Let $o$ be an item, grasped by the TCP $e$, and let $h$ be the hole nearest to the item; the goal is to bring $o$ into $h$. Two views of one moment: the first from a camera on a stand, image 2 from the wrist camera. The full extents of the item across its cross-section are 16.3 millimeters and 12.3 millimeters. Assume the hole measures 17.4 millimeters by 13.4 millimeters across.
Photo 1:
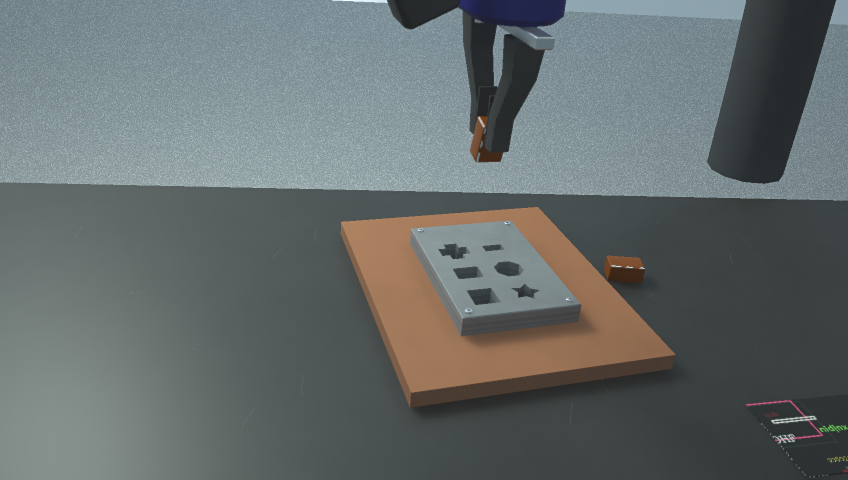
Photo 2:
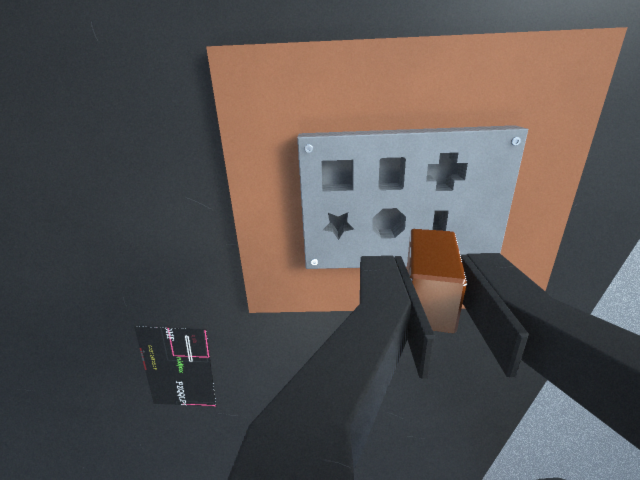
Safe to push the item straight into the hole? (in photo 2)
Not yet. Tilt the item's tail end 13° right and 3° up in the image, pivoting on its tip. Shift the item 3.7 mm right and 1.3 mm up in the image. Then guide it straight in.
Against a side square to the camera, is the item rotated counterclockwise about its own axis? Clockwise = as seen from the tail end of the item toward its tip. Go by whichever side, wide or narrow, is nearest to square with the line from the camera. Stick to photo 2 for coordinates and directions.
no
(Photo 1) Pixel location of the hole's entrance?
[468, 272]
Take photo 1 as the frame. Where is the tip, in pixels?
[485, 156]
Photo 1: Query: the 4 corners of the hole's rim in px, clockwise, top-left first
[452, 268], [477, 266], [484, 276], [458, 279]
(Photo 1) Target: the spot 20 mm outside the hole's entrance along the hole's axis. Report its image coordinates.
[471, 245]
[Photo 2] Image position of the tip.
[429, 253]
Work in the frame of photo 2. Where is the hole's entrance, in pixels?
[391, 174]
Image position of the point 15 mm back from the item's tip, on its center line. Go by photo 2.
[432, 282]
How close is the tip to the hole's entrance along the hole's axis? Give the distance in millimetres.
82.0 mm
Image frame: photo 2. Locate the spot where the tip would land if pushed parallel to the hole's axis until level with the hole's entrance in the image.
[384, 176]
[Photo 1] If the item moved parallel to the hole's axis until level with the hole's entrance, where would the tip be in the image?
[471, 275]
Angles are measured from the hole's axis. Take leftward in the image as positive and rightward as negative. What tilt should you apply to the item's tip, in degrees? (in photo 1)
-7°
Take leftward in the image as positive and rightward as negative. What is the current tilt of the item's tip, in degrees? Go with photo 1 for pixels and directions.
7°
